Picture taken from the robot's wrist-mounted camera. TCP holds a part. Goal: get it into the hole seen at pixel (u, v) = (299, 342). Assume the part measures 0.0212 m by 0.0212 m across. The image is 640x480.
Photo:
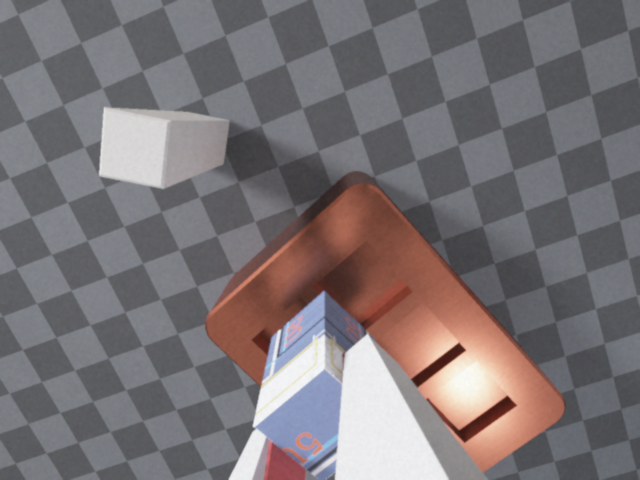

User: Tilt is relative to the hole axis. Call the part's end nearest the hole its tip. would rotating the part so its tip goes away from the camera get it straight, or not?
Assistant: yes

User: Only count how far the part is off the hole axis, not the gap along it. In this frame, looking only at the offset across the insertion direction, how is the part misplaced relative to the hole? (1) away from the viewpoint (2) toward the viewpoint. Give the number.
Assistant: 2

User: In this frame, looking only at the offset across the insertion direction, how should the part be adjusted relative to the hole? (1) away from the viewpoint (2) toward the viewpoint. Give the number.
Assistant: 1

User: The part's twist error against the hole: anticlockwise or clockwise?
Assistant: The twist error is anticlockwise.

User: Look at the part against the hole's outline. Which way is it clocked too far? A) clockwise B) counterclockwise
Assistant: B

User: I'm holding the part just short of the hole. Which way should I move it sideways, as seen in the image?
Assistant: Left.
